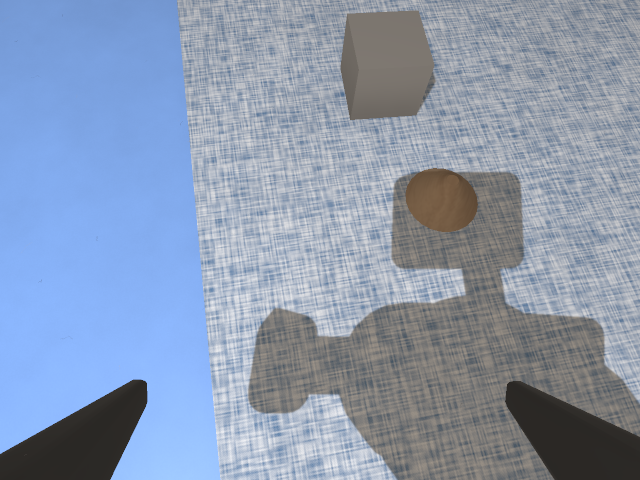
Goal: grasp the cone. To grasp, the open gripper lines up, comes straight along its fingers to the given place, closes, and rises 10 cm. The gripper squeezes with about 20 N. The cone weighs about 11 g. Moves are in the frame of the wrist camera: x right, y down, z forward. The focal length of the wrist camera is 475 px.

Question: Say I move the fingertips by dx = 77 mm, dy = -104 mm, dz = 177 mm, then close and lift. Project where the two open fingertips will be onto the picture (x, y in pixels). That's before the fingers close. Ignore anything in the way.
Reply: (368, 140) and (518, 144)

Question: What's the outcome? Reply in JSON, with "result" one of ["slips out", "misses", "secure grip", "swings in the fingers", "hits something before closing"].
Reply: {"result": "misses"}
